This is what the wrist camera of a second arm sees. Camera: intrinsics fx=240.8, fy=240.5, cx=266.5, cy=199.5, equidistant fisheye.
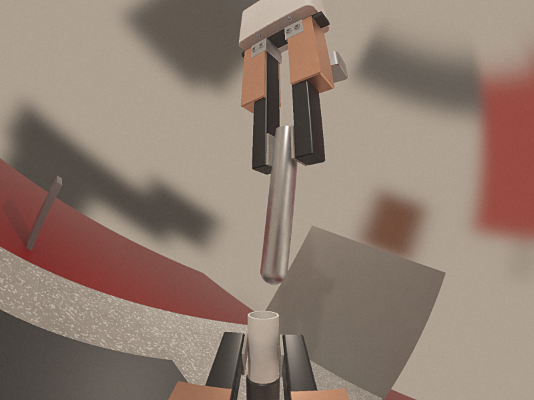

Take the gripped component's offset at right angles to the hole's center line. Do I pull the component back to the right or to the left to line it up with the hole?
left
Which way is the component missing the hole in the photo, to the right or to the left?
It's missing it to the right.
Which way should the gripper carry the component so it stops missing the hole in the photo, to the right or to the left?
It should carry it to the left.
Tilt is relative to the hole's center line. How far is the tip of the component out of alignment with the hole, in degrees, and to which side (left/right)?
6 degrees, left
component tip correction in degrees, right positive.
6
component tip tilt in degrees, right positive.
-6
